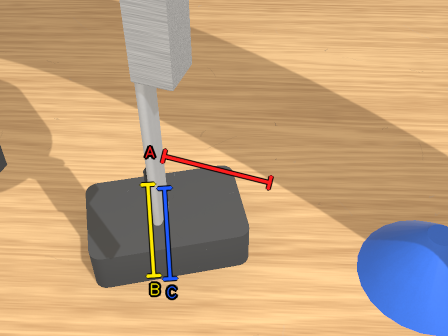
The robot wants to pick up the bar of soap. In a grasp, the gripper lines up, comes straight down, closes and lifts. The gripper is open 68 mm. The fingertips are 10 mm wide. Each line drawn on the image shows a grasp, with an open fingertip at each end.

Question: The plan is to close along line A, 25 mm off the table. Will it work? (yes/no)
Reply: no
